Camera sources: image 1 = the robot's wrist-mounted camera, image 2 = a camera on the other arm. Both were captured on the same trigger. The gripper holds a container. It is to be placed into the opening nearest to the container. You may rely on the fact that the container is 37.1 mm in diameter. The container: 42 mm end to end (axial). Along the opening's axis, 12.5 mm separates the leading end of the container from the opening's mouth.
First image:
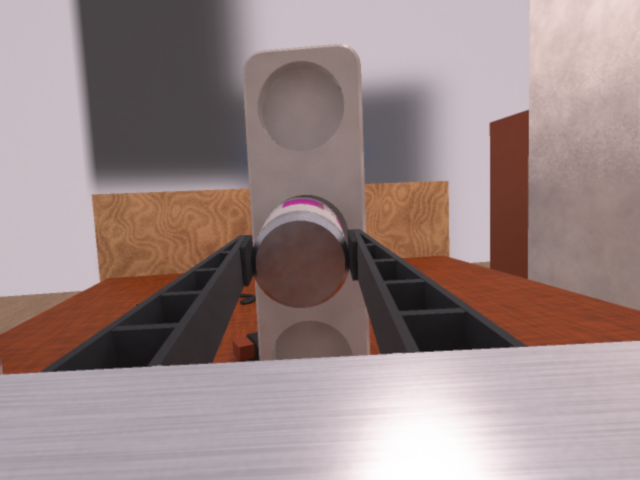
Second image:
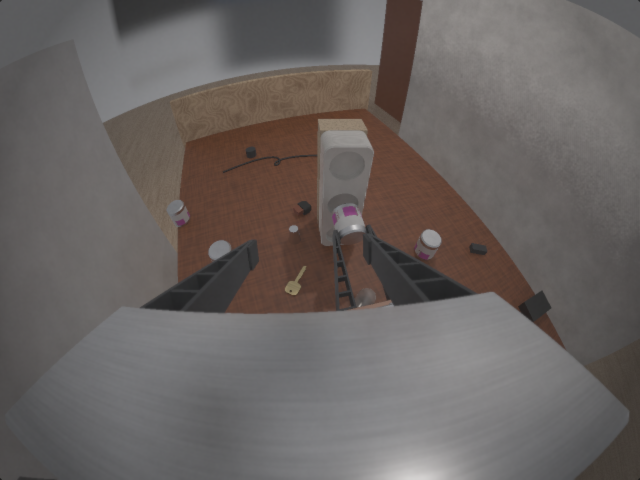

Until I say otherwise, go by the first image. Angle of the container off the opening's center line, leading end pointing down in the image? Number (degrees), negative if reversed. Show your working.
Leading end at (302, 235)
30 mm back along its center line: (301, 254)
If it were straight, that would be at (292, 242)
The difference has a component of 11.7 px down in the image
At about 2.5 px/mm, that's 11.7 / 2.5 = 4.7 mm
Its rear end leans asin(4.7 / 30) = 9° that way, so its leading end points up in the image
=> -9

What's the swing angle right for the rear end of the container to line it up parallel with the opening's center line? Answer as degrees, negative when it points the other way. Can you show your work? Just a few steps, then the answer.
Leading end at (302, 235)
30 mm back along its center line: (301, 254)
If it were straight, that would be at (292, 242)
The difference has a component of 8.8 px right
At about 2.49 px/mm, that's 8.8 / 2.49 = 3.5 mm
Its rear end leans asin(3.5 / 30) = 7° that way, so its leading end points left
=> -7

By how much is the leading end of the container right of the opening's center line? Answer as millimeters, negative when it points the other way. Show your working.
Leading end at (302, 235), opening at (306, 237)
Gap along the axis ≈ 12.5 mm
Pushed straight in, it lands at (306, 233)
Its miss has a component of 0.1 px left
Scale that way ≈ 1.98 px/mm
Offset = 0.1 / 1.98 = 0.1 mm
=> -0.1

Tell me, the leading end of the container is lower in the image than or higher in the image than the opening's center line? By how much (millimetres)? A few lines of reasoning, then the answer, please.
Leading end at (302, 235), opening at (306, 237)
Gap along the axis ≈ 12.5 mm
Pushed straight in, it lands at (306, 233)
Its miss has a component of 4.3 px up in the image
Scale that way ≈ 1.98 px/mm
Offset = 4.3 / 1.98 = 2.2 mm
=> higher, 2.2 mm
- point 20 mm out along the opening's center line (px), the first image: (300, 241)
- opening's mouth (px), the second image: (343, 205)
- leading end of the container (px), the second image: (344, 210)
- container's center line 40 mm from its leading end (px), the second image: (352, 237)
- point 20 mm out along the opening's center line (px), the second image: (345, 216)
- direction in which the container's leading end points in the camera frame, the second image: [-0.20, -0.87, 0.45]
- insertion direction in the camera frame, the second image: [-0.09, -0.79, 0.60]
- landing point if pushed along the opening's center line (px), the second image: (343, 204)
